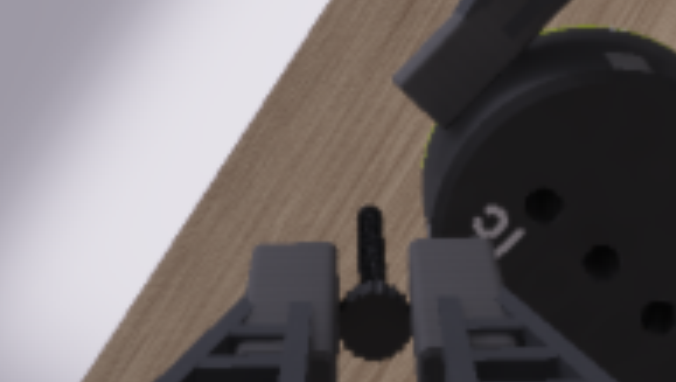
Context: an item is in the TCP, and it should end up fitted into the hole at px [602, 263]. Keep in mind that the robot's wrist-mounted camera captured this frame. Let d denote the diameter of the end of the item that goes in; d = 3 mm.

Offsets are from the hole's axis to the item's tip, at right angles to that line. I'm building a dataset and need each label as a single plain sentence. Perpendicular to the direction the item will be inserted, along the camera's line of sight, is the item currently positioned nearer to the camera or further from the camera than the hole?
It is positioned nearer to the camera.
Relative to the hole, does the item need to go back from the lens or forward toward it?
Back from the lens, 16.4 mm.
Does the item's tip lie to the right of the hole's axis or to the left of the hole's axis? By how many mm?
24.6 mm left
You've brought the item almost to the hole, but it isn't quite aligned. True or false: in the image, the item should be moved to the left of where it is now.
False
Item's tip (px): (369, 216)
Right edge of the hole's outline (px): (620, 259)
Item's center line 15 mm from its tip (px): (372, 275)
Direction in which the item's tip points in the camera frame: [0.01, -0.21, 0.98]
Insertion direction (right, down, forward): [0.02, -0.19, 0.98]
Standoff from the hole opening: 10.8 mm
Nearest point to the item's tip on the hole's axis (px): (618, 302)
